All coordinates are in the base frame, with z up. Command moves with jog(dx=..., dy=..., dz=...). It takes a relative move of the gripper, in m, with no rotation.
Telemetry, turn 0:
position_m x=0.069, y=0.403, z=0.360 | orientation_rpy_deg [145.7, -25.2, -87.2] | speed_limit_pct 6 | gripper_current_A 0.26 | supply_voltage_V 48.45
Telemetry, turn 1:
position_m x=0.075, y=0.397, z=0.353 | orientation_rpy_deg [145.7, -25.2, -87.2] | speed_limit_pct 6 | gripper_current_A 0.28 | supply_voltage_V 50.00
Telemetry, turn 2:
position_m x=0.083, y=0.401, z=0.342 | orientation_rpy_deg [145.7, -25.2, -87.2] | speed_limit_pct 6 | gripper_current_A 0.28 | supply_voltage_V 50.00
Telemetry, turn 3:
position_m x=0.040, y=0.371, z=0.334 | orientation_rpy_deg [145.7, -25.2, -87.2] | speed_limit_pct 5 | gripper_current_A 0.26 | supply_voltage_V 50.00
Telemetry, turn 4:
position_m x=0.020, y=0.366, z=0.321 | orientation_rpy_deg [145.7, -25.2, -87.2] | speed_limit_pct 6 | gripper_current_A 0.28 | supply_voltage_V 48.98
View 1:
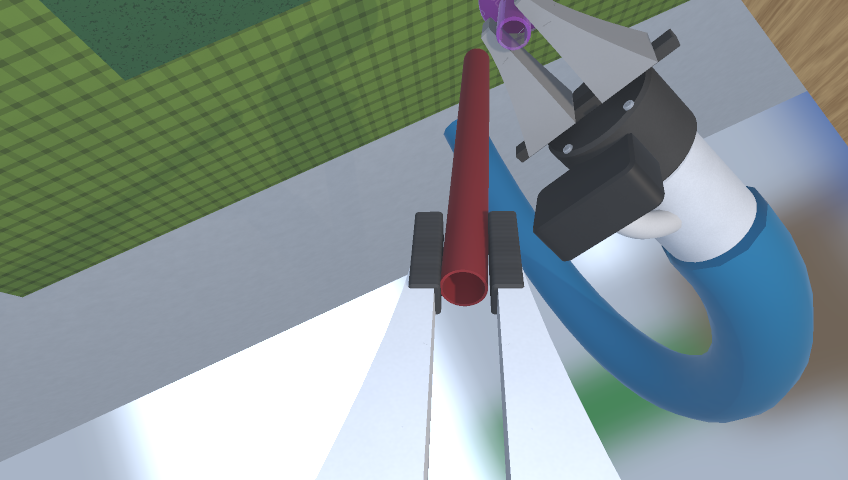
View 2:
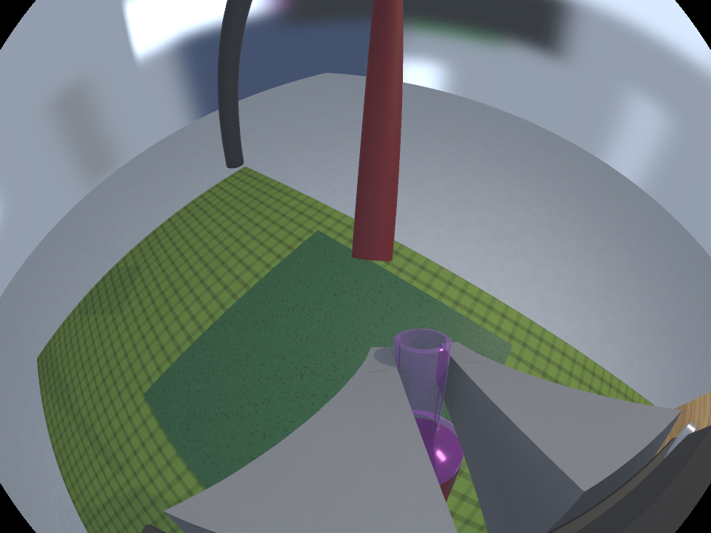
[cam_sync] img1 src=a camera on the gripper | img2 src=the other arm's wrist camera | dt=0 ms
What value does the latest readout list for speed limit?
6%
